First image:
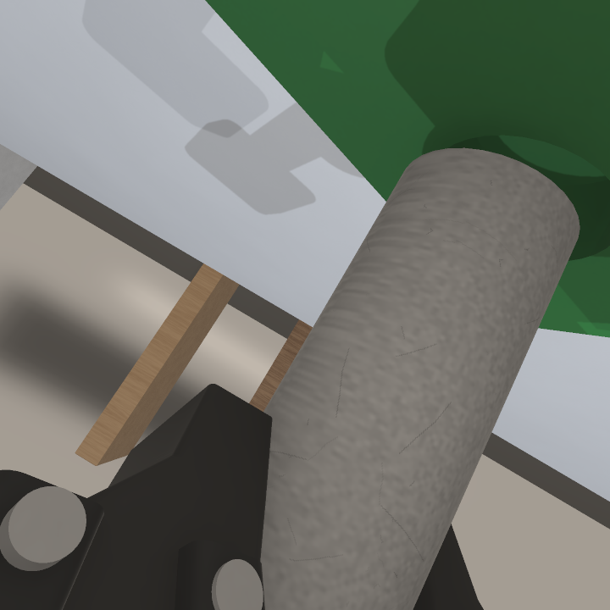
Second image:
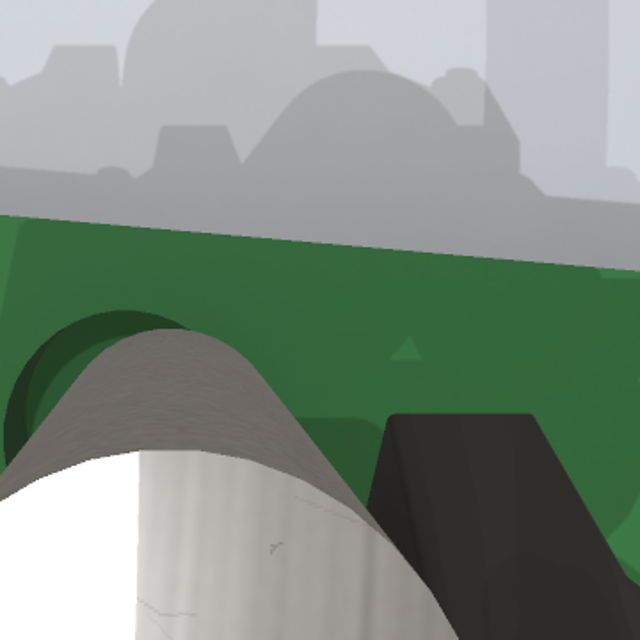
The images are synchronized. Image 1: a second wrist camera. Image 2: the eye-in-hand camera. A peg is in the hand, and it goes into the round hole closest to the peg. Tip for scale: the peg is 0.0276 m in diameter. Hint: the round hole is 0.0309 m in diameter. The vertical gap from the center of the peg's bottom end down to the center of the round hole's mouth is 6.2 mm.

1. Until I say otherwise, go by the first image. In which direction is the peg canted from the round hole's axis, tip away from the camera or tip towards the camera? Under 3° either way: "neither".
neither
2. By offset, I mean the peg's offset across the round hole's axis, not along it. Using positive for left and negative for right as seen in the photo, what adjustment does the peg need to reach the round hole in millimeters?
-4.2 mm
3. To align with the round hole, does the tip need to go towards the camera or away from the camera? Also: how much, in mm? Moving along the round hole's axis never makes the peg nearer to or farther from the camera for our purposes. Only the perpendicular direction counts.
away, 4.1 mm
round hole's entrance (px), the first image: (515, 206)
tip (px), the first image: (481, 213)
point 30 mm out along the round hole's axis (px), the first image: (437, 363)
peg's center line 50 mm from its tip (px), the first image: (325, 515)
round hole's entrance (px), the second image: (124, 434)
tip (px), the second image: (170, 446)
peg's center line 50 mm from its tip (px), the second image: (170, 593)
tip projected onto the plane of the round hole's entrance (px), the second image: (170, 436)
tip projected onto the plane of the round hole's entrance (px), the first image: (497, 183)
